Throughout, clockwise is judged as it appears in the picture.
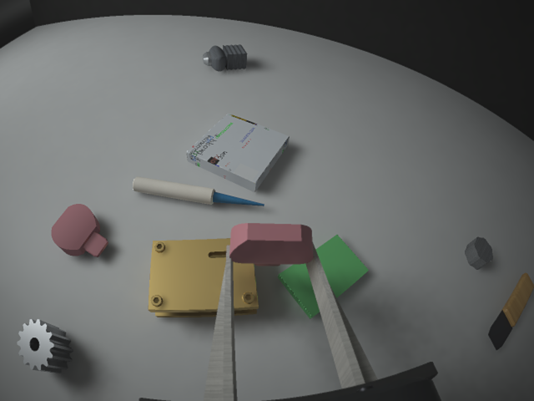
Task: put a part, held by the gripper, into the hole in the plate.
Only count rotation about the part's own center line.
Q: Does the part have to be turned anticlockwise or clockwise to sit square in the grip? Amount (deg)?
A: 5° anticlockwise
